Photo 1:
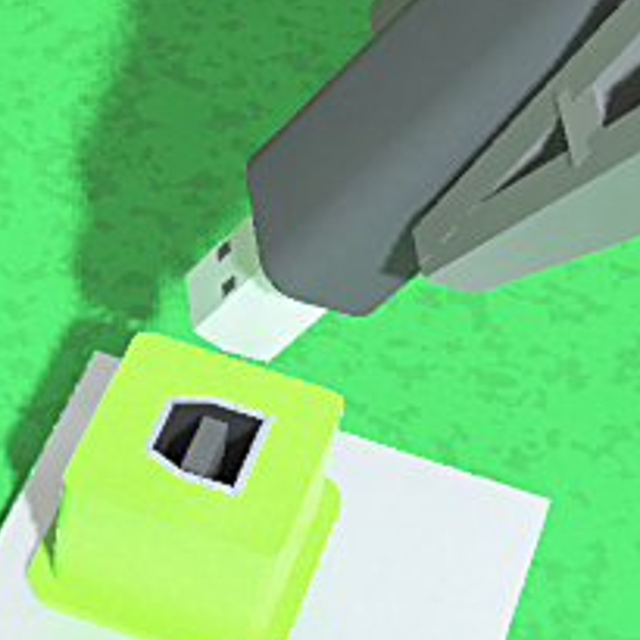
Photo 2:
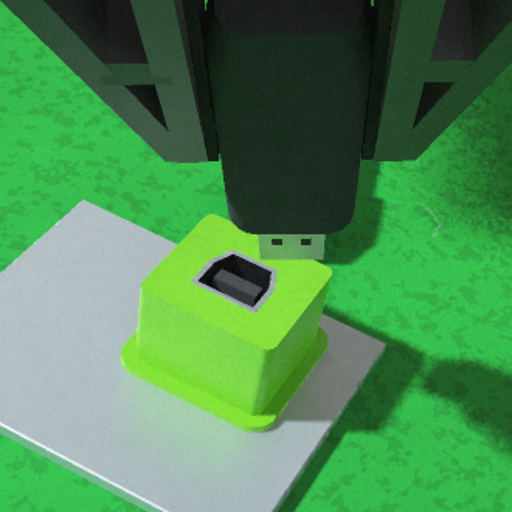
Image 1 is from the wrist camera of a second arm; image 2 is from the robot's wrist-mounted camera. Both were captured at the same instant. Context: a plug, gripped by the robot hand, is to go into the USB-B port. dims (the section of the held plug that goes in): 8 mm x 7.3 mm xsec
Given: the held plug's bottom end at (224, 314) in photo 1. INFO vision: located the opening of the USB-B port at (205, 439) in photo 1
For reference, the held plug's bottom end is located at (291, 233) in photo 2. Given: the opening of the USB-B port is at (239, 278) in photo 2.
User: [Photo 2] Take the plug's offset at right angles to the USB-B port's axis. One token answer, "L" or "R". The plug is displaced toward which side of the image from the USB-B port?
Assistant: R
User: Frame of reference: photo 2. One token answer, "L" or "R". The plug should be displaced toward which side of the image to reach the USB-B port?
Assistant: L
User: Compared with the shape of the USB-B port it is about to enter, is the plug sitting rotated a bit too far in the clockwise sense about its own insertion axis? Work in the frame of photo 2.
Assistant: No
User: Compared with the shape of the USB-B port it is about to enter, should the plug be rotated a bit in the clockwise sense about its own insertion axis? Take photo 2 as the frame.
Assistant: Yes
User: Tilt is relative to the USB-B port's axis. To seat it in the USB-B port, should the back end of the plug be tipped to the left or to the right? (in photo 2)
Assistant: right
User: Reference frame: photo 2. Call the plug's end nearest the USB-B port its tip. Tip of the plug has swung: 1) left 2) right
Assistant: 2
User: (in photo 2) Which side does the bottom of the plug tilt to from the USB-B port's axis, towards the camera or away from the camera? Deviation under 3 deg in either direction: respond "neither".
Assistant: away
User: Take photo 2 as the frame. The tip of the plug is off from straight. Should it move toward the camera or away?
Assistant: toward
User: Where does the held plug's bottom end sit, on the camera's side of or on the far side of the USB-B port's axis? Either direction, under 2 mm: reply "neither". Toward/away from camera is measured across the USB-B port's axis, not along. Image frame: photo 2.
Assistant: neither
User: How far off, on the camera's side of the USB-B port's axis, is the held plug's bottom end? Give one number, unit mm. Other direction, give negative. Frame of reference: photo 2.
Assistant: 0.5
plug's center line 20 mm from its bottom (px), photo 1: (368, 182)
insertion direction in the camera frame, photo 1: [-0.06, 0.66, 0.75]
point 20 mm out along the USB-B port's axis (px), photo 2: (260, 154)
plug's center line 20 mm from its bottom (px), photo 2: (290, 156)
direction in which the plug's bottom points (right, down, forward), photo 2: [0.01, 0.23, 0.97]
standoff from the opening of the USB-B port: 9.6 mm
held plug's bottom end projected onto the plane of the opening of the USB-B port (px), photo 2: (279, 289)
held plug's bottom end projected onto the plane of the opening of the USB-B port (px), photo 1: (210, 390)
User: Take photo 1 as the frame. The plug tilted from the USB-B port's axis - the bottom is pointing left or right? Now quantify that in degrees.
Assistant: 27 deg left
